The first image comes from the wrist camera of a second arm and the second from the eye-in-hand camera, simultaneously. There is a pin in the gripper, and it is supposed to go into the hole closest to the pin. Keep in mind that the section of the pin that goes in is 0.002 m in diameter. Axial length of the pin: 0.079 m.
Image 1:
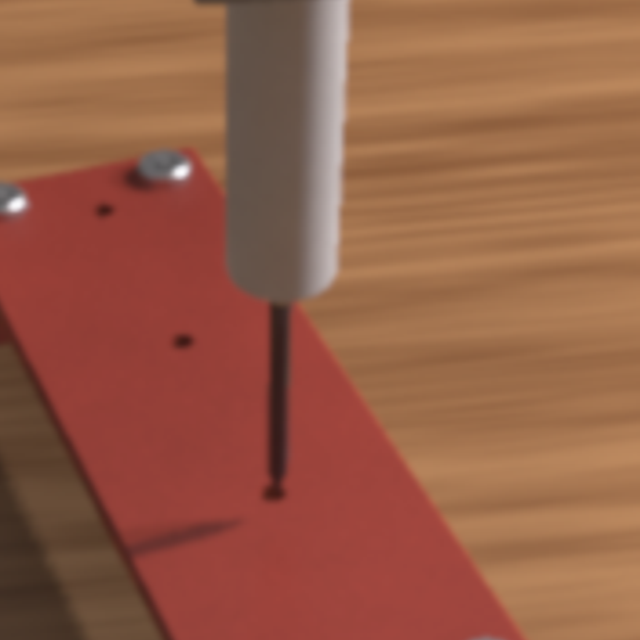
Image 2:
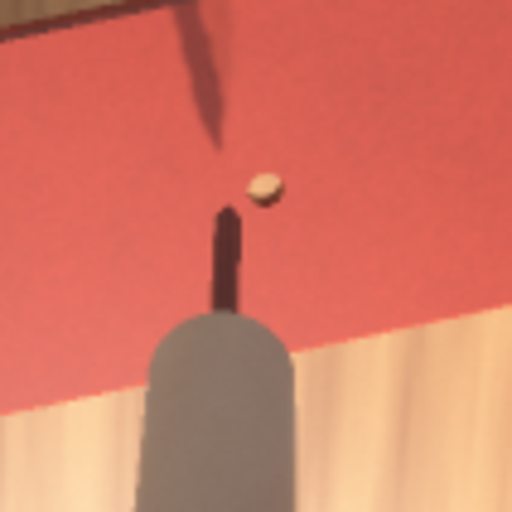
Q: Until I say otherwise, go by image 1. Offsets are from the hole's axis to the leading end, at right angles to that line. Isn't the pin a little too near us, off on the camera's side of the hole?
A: Yes
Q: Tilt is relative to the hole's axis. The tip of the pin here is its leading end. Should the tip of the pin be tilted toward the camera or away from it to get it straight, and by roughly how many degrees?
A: Toward the camera, 8°
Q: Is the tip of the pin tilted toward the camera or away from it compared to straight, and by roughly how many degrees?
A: Away from the camera, 8°
